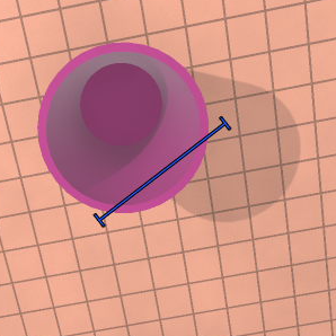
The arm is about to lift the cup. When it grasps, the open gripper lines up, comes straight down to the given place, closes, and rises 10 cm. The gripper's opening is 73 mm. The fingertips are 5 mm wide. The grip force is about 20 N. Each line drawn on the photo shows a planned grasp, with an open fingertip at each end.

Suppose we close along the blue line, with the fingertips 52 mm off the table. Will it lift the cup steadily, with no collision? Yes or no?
No
